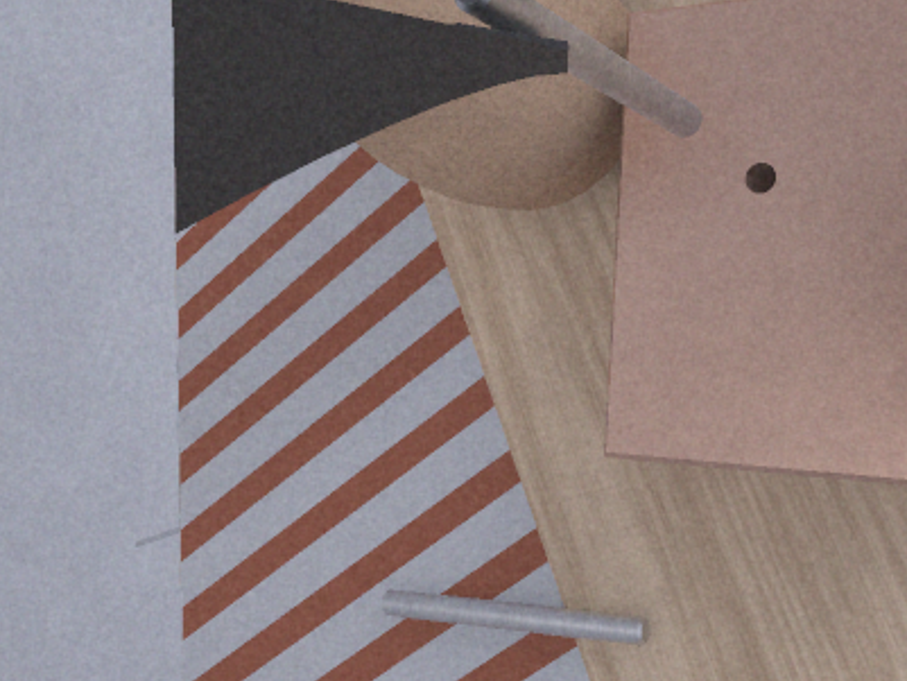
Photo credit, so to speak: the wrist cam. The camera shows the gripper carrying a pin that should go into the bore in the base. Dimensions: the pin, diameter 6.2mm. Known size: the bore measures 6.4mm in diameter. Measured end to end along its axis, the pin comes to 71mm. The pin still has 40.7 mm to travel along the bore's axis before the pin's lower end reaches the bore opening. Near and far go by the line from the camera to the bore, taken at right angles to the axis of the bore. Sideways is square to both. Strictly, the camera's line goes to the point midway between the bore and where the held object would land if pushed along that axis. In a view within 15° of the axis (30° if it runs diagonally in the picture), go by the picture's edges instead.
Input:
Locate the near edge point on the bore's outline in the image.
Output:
(773, 185)
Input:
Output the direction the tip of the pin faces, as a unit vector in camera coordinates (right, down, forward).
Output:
[0.55, 0.20, 0.81]
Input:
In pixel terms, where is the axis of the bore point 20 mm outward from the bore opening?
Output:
(723, 156)
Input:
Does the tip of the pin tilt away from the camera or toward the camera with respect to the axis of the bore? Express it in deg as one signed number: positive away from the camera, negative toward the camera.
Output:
0.3
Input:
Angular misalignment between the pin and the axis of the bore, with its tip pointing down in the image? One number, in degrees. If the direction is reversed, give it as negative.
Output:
0.4
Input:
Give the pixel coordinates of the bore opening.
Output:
(760, 178)
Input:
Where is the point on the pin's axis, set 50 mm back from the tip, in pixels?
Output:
(548, 35)
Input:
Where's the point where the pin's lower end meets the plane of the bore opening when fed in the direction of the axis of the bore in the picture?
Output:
(768, 170)
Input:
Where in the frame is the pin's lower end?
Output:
(687, 121)
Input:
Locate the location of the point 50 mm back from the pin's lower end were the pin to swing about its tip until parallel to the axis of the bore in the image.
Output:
(546, 36)
